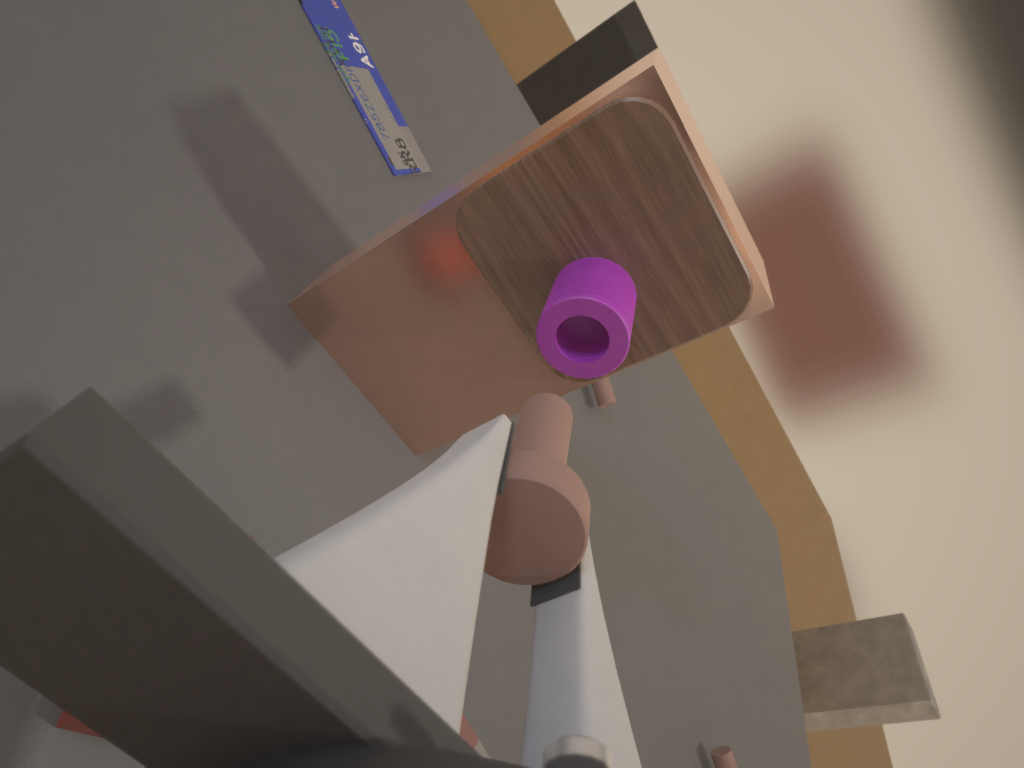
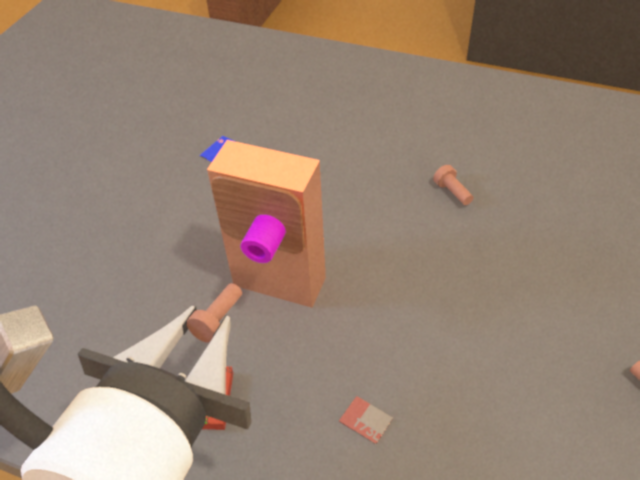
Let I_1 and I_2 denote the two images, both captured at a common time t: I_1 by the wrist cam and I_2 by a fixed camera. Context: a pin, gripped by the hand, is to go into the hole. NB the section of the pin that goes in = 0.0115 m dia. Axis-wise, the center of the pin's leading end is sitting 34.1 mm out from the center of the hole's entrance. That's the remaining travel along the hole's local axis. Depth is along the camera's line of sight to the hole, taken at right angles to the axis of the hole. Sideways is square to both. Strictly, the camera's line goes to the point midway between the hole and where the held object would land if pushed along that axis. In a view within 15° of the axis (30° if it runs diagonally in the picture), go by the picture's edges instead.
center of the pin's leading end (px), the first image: (546, 416)
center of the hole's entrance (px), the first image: (582, 339)
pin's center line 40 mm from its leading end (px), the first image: (521, 526)
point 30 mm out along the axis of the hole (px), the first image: (563, 406)
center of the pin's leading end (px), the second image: (234, 290)
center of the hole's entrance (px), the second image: (256, 252)
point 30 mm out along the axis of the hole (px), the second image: (238, 283)
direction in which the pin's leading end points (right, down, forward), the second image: [0.45, -0.58, 0.68]
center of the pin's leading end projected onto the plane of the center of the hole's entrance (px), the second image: (254, 254)
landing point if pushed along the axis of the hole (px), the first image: (570, 339)
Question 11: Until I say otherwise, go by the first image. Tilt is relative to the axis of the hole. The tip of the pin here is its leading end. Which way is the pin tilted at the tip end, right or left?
Left
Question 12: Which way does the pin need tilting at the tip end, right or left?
Right
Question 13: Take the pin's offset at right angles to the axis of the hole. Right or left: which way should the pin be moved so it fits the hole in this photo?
right
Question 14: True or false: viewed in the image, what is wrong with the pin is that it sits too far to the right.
False
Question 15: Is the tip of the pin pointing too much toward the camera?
No
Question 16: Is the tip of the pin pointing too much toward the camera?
No
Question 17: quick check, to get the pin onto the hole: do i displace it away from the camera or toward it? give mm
toward the camera, 0.9 mm
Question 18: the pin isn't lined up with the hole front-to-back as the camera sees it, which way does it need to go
forward, toward the camera
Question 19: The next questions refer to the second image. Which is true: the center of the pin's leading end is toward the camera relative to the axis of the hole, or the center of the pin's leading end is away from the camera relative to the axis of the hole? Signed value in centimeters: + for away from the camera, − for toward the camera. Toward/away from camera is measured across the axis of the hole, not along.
+0.32
